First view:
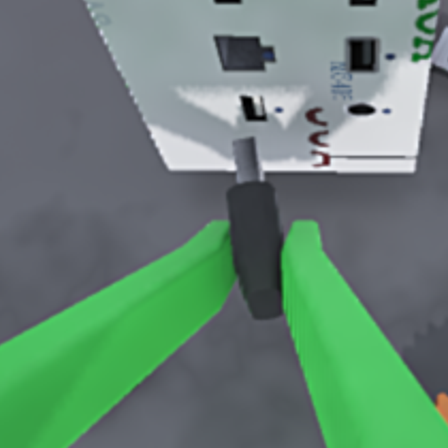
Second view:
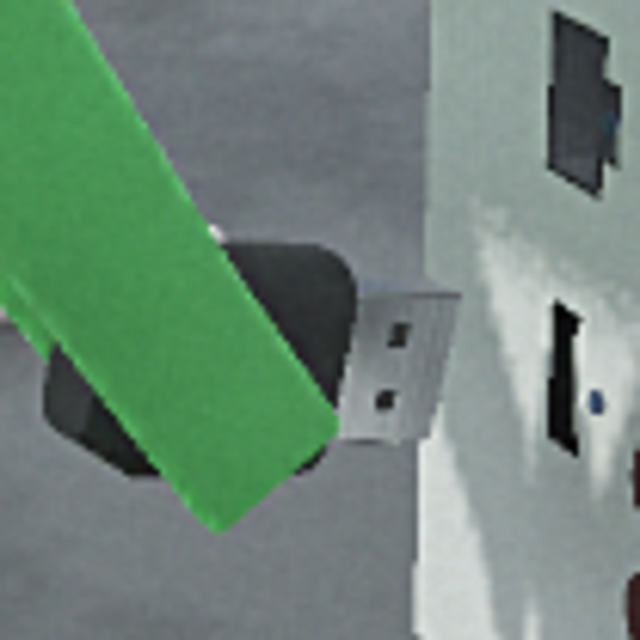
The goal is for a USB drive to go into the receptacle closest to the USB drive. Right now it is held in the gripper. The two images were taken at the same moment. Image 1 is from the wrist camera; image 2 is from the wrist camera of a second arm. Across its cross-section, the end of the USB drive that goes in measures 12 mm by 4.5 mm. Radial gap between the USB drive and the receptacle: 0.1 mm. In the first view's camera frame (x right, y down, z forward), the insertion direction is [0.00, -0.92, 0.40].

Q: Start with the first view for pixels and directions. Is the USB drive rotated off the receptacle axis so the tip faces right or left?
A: left
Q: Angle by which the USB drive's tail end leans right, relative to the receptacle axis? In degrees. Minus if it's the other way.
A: 8
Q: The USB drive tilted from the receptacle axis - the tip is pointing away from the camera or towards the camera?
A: away
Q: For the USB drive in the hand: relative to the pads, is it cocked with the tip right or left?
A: left
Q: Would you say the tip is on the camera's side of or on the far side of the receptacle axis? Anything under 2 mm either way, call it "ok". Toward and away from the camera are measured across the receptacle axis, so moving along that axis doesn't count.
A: camera's side
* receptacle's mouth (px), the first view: (253, 108)
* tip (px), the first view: (248, 155)
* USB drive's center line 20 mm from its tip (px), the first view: (258, 240)
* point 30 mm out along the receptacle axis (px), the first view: (244, 247)
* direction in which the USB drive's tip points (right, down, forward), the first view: [-0.18, -0.78, 0.60]
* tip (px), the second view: (430, 358)
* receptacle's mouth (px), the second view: (564, 378)
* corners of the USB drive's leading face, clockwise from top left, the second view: (428, 276), (464, 294), (432, 440), (395, 421)
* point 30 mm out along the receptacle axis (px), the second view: (221, 445)
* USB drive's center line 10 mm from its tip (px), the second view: (330, 358)
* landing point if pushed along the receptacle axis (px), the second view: (567, 332)
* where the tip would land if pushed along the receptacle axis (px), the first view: (251, 100)
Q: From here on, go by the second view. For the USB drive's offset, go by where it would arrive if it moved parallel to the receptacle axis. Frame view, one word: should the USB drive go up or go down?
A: down
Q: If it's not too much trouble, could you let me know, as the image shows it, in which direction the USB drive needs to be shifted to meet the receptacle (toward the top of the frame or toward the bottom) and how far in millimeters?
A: Toward the bottom of the frame, 4 mm
